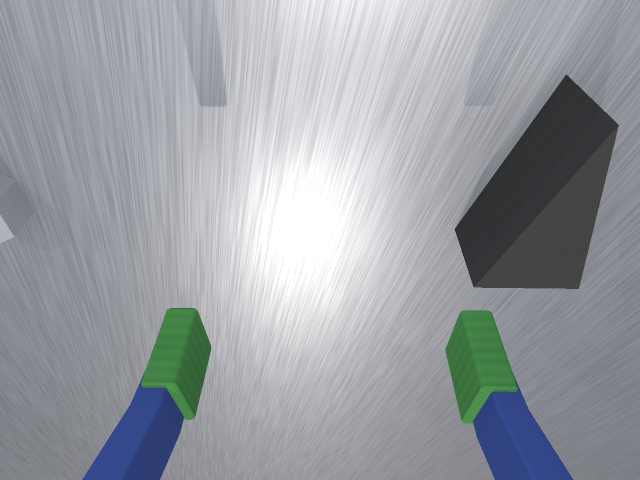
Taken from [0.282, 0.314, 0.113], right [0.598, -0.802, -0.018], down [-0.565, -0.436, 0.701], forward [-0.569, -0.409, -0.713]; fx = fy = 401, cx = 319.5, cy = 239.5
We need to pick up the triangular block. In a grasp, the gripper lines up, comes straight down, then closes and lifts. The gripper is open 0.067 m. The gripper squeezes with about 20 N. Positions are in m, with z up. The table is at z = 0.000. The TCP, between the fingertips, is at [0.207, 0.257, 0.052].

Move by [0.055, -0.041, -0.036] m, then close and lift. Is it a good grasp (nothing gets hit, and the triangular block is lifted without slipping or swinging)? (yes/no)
yes

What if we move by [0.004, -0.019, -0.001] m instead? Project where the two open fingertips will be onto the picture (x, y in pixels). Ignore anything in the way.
[274, 344] and [508, 346]

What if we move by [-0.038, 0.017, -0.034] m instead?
[140, 278] and [320, 279]

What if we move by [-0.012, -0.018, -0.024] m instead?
[252, 302] and [444, 303]

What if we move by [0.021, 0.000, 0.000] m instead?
[243, 290] and [520, 292]

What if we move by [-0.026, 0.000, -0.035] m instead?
[196, 277] and [376, 278]
